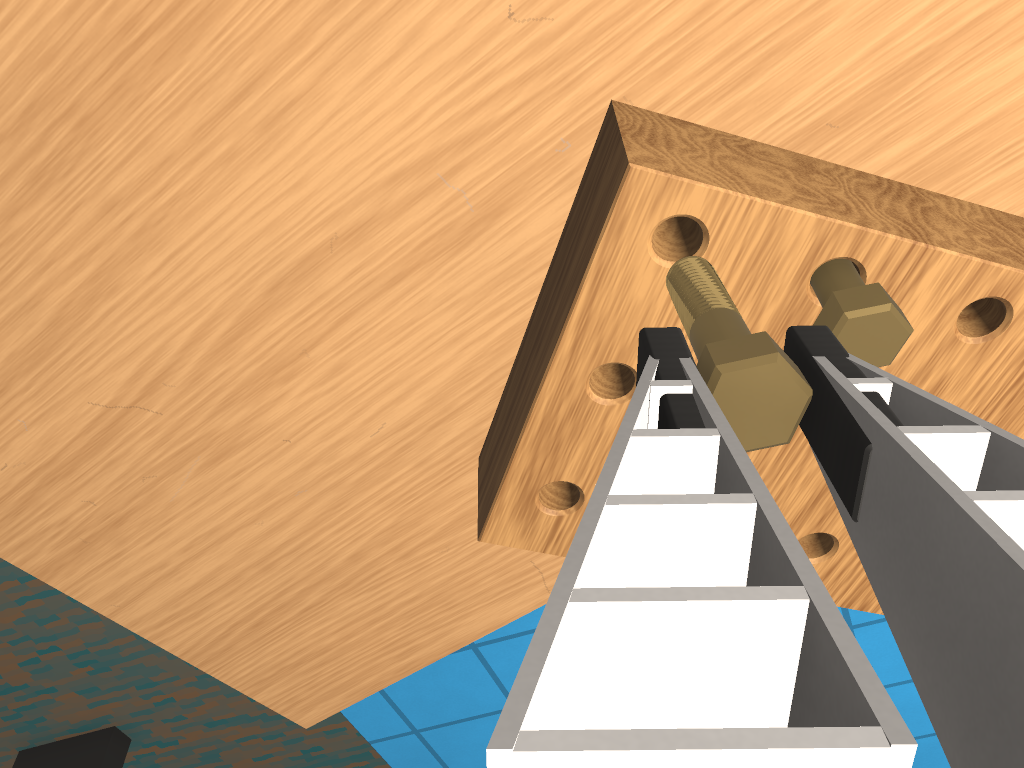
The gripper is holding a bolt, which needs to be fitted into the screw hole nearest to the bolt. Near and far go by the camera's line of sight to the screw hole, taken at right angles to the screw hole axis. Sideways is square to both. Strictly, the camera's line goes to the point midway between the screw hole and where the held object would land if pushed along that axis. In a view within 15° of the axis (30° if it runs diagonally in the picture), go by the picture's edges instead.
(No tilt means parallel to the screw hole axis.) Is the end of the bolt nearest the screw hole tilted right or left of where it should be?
left

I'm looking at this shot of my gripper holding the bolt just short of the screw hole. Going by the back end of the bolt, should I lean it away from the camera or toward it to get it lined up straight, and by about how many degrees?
Away from the camera, 11°
